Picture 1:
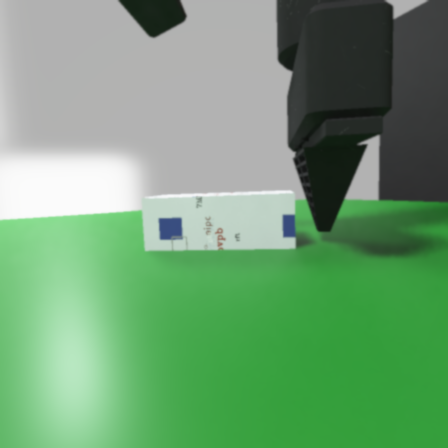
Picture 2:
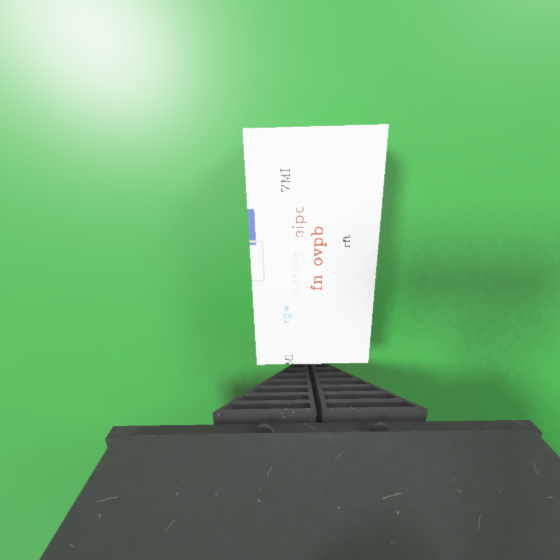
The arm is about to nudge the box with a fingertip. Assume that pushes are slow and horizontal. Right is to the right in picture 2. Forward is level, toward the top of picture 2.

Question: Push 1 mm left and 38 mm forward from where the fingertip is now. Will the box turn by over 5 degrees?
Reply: No.
